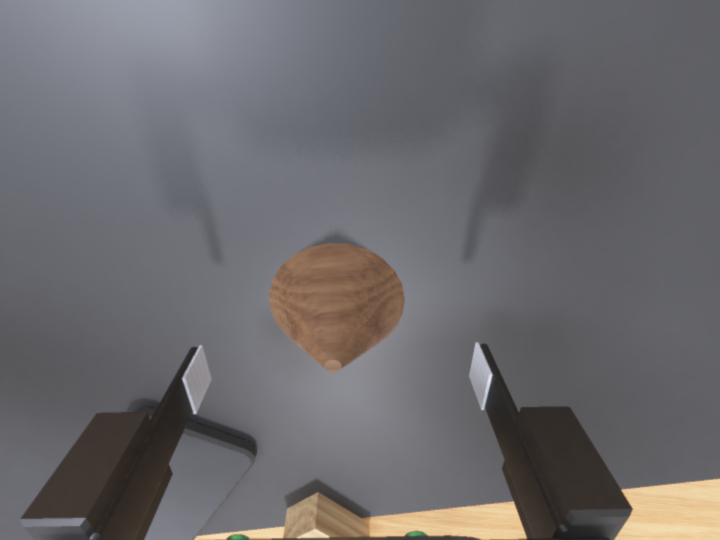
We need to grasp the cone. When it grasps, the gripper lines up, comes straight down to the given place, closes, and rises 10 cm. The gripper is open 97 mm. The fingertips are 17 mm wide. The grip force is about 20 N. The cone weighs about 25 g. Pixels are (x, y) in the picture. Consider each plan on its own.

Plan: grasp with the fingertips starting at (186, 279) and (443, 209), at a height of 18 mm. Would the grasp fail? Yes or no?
Yes

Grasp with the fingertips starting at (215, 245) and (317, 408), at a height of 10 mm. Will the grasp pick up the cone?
No
